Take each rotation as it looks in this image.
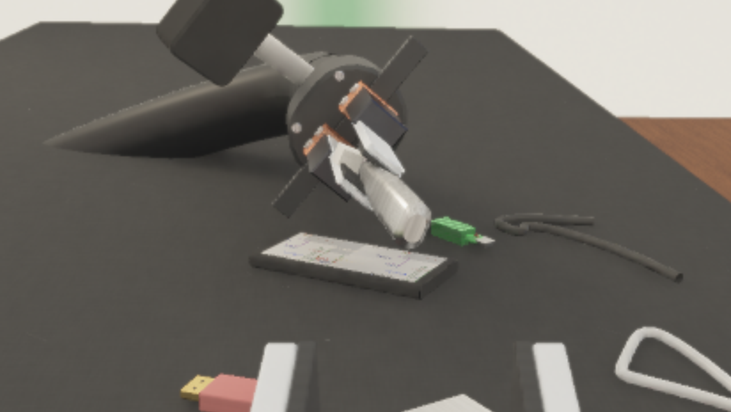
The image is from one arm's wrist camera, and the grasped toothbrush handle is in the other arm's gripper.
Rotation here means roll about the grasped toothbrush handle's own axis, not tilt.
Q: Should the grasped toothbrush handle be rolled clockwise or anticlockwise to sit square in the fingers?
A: Clockwise
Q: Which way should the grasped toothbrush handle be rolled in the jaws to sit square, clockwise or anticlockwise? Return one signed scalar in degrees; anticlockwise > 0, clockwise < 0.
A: -17.5
